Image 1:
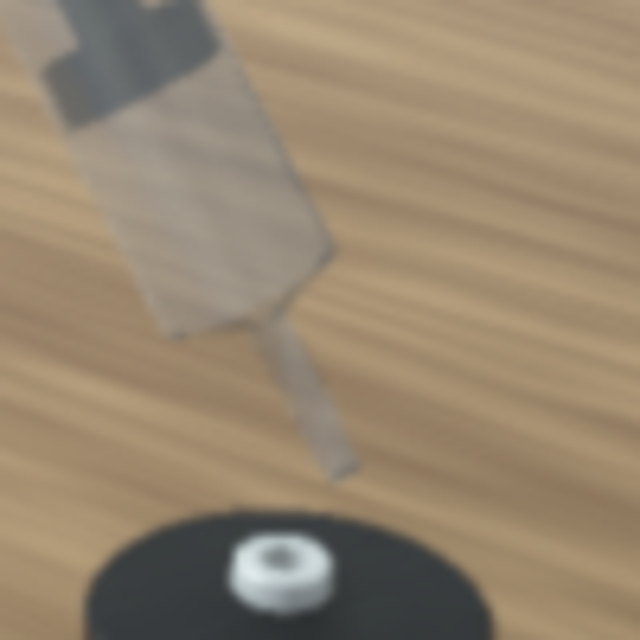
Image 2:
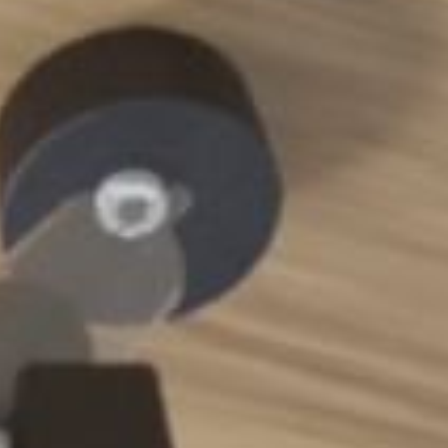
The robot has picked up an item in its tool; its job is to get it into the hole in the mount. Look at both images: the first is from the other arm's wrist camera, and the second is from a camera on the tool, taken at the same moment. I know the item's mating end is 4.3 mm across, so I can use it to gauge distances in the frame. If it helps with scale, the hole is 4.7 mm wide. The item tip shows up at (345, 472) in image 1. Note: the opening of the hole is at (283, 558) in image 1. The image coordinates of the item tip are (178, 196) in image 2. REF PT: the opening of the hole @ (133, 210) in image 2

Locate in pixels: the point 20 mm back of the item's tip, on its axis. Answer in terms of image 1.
(246, 282)

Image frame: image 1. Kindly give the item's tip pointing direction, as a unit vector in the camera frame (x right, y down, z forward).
[0.46, 0.88, 0.11]

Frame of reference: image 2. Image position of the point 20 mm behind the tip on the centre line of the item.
(108, 265)

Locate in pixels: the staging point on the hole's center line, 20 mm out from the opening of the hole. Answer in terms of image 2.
(155, 308)

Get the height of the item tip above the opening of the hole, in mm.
6.2

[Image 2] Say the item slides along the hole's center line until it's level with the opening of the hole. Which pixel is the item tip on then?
(170, 168)

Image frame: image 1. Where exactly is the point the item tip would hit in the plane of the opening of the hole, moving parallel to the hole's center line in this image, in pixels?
(341, 531)

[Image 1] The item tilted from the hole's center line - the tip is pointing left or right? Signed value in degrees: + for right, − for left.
31

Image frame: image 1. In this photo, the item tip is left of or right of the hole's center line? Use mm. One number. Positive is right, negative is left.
5.1

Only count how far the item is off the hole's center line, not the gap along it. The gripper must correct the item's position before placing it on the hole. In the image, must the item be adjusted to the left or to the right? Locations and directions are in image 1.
To the left

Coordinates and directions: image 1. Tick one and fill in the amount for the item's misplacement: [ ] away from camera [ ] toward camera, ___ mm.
Away from camera, 5.7 mm

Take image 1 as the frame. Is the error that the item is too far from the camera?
Yes

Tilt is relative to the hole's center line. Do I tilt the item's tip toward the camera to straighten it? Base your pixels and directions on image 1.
No.

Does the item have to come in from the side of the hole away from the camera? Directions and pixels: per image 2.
No

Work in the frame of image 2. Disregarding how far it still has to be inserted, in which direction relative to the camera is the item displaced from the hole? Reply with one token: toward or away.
toward
